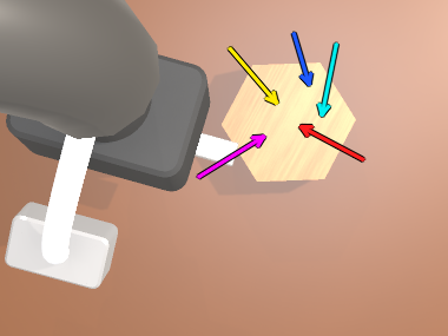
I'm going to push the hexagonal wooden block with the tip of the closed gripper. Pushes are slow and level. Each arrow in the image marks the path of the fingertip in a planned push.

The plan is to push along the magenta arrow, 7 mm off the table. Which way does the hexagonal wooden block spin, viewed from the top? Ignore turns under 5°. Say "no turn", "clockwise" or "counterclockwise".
no turn
